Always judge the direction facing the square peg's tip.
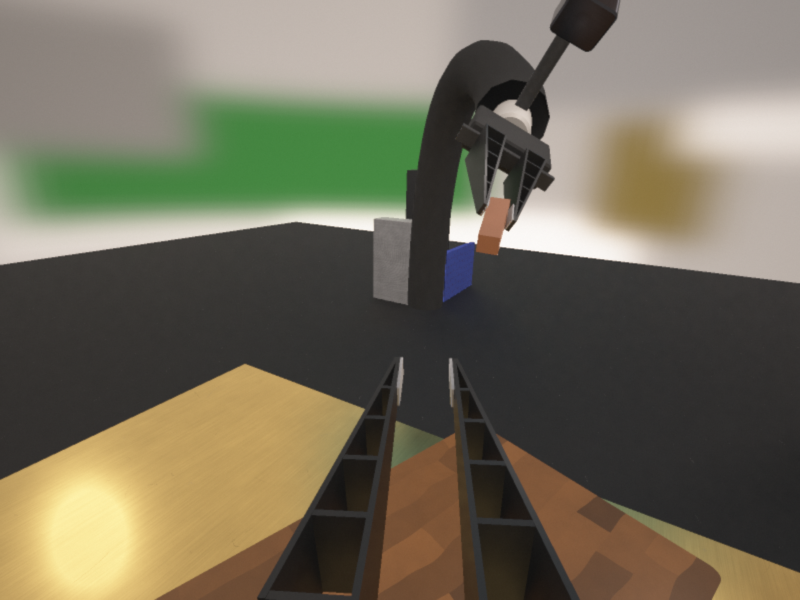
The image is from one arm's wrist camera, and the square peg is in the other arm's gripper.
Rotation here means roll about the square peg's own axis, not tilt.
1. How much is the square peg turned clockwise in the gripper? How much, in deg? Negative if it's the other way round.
-26
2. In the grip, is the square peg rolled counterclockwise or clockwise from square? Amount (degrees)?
counterclockwise, 26 deg
